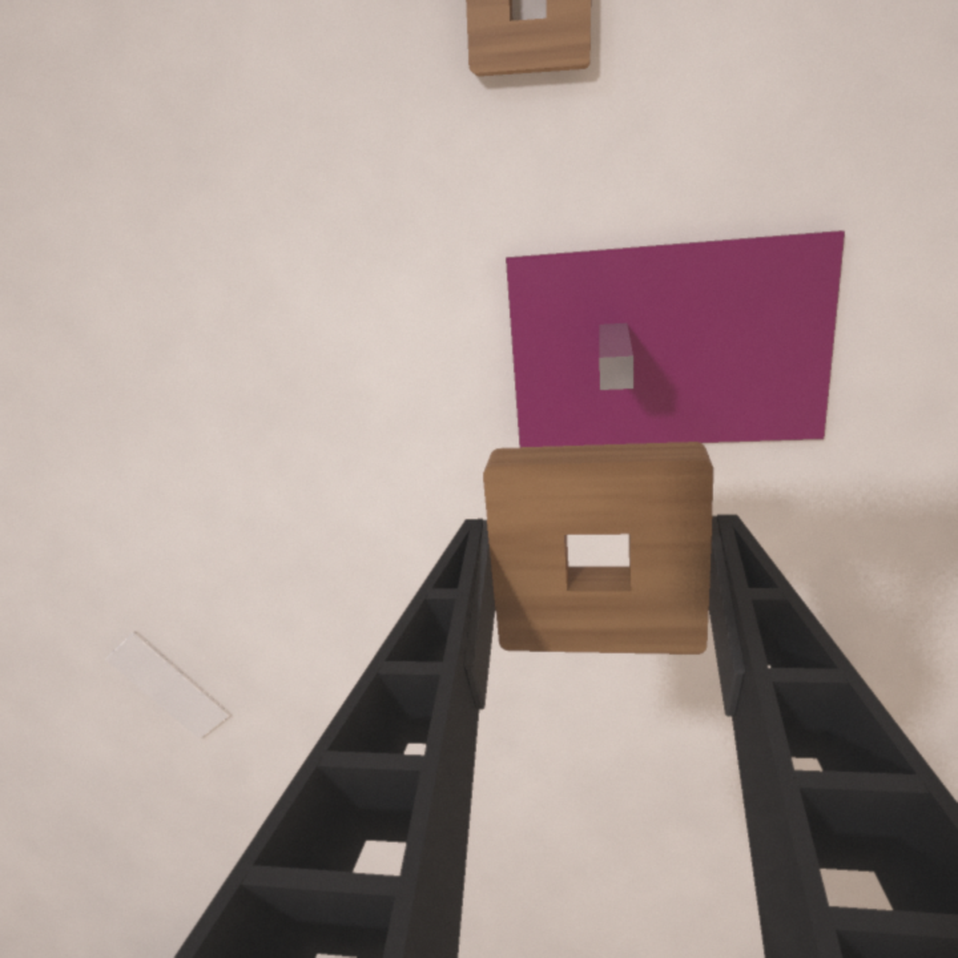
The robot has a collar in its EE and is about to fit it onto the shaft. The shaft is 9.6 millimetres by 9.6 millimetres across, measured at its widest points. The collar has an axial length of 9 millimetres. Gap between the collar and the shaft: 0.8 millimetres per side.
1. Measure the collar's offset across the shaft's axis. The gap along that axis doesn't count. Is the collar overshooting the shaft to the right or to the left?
left
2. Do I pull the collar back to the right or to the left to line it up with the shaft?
right
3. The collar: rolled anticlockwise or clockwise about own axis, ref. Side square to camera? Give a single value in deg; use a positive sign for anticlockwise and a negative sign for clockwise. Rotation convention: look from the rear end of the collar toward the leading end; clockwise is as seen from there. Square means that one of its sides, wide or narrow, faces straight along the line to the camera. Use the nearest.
1.6
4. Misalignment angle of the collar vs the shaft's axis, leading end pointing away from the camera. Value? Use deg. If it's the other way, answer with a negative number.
0.0
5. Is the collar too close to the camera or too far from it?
Too far
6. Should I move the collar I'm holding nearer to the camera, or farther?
I should move it nearer.
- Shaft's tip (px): [616, 373]
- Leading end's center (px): [597, 539]
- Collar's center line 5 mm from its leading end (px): [597, 552]
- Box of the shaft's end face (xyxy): [599, 356, 633, 389]
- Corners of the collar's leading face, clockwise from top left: [489, 447], [706, 440], [700, 626], [505, 624]
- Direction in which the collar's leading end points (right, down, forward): [0.15, -0.39, 0.91]
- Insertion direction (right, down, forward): [0.15, -0.39, 0.91]
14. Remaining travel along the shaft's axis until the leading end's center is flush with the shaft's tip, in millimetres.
Hard to tell when looking along the axis: about 80 to 103 mm. A look from the side would help.
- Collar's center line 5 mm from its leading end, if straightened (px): [597, 552]
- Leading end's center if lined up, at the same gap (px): [627, 497]
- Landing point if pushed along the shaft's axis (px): [598, 402]
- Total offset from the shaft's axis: 10 mm
